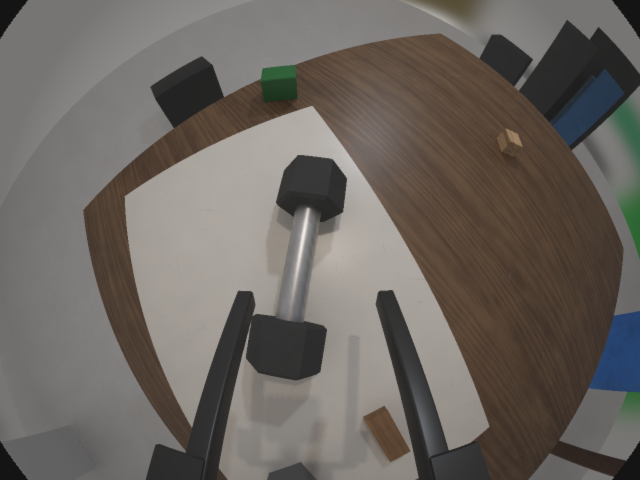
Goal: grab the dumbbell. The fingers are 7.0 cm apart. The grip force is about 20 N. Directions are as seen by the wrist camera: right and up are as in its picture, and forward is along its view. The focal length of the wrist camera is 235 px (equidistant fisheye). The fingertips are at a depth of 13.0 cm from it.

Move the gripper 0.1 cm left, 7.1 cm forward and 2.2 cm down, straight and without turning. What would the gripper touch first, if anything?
The dumbbell
